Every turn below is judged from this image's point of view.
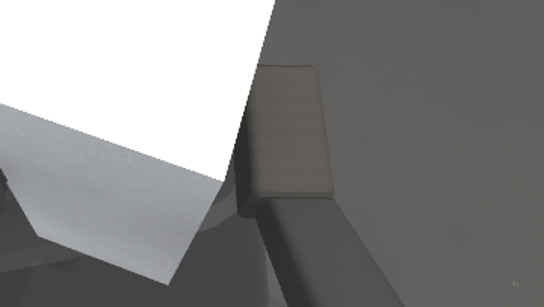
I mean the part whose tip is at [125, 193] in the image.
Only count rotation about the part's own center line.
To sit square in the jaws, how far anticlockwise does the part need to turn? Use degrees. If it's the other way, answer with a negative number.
+19
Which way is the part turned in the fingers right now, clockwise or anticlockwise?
clockwise
